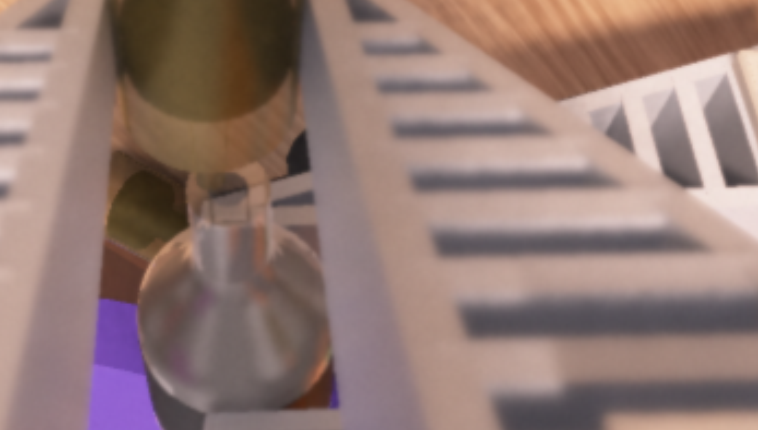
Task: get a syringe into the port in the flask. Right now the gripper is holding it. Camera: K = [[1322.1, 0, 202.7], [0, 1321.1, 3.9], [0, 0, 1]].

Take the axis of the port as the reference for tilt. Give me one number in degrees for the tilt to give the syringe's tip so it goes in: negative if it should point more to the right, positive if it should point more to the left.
-2°
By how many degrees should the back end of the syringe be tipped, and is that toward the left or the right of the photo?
2°, toward the left.
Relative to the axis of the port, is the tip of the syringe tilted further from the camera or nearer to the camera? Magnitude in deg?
0 deg
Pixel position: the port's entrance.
(228, 189)
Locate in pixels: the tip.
(210, 178)
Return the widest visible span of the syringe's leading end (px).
30 px
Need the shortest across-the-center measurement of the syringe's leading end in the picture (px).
25 px
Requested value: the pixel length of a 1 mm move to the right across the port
9.3
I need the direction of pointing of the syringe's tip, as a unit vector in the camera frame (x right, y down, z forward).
[0.01, 0.63, 0.78]
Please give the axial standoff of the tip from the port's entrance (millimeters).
2.5 mm
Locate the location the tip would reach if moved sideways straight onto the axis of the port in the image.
(227, 176)
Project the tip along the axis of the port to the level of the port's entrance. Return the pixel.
(211, 190)
